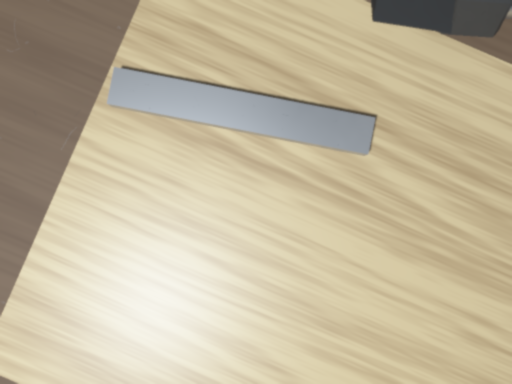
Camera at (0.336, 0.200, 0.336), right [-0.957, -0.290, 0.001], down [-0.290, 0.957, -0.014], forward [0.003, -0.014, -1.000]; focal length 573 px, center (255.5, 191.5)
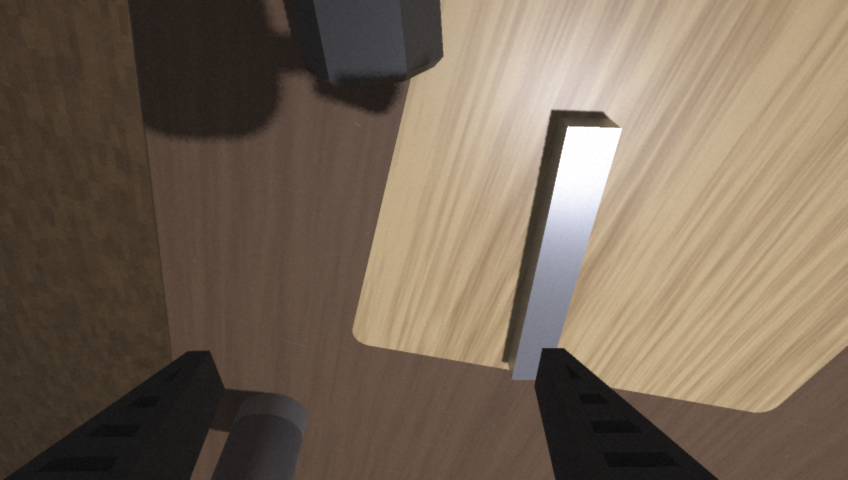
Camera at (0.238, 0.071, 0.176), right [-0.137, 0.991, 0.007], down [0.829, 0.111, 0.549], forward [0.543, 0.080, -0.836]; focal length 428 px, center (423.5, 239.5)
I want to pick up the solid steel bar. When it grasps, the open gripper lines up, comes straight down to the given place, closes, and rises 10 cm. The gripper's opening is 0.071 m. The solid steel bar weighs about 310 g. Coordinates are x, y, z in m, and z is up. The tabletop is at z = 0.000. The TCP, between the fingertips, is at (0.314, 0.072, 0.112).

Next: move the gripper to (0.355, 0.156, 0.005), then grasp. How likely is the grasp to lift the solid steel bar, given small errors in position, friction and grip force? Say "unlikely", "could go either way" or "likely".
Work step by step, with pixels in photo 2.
Open fingertips: (487, 266) and (629, 265)
Their height above the table: 0.005 m
Way in: clear.
The fingers overlap it by 0.007 m from their tips.
Width at the pads: 0.021 m
Once gripped, the pads press on it head-on.
Weight: about 310 g
Center of mass: (552, 271), 0.003 m horizontally from the middle of where it's gripped
The pads can hold that.
Answer: likely
